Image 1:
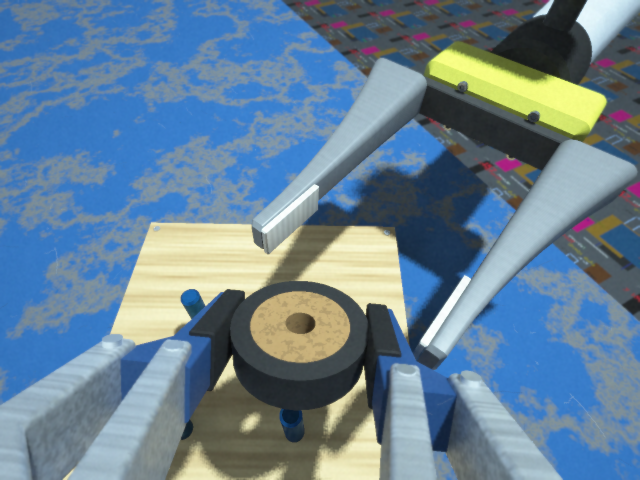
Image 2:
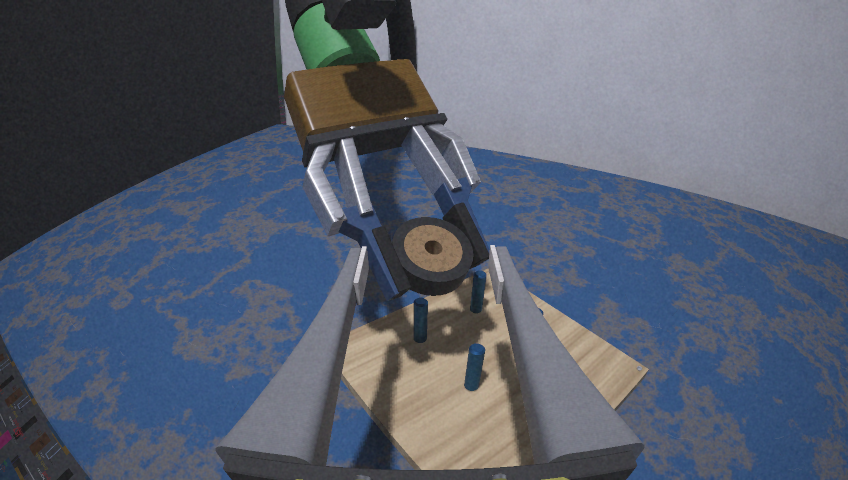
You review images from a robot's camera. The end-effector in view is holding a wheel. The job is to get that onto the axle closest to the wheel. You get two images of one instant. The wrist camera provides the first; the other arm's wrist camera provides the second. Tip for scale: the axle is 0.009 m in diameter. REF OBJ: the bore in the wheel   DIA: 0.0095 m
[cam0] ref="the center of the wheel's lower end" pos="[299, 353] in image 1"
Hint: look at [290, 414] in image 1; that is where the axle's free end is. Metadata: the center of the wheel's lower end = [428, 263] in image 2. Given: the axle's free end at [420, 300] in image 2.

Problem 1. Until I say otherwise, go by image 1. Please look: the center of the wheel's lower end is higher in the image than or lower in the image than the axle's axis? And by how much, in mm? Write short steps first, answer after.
Leading end at [299, 353], axle at [290, 414]
Gap along the axis ≈ 35.5 mm
Pushed straight on, it lands at [302, 385]
Its miss has a component of 29.1 px up in the image
Scale that way ≈ 2.64 px/mm
Offset = 29.1 / 2.64 = 11.0 mm
Answer: 11.0 mm higher

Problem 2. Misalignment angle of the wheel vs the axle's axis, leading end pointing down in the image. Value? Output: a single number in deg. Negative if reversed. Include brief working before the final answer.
Leading end at [299, 353]
10 mm back along its center line: [300, 331]
If it were straight, that would be at [297, 341]
The difference has a component of 10.9 px up in the image
At about 3.01 px/mm, that's 10.9 / 3.01 = 3.6 mm
Its top leans asin(3.6 / 10) = 21° that way, so its leading end points down in the image
Answer: +21

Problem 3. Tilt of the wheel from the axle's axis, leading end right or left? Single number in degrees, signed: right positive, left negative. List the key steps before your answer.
Leading end at [299, 353]
10 mm back along its center line: [300, 331]
If it were straight, that would be at [297, 341]
The difference has a component of 1.8 px right
At about 3.18 px/mm, that's 1.8 / 3.18 = 0.6 mm
Its top leans asin(0.6 / 10) = 3° that way, so its leading end points left
Answer: -3
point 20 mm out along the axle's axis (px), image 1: [287, 400]
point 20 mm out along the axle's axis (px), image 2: [421, 274]
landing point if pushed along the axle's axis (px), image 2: [426, 312]

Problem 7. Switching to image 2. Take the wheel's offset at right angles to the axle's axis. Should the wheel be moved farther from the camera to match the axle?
Yes

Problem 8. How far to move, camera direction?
11.2 mm away from the camera.
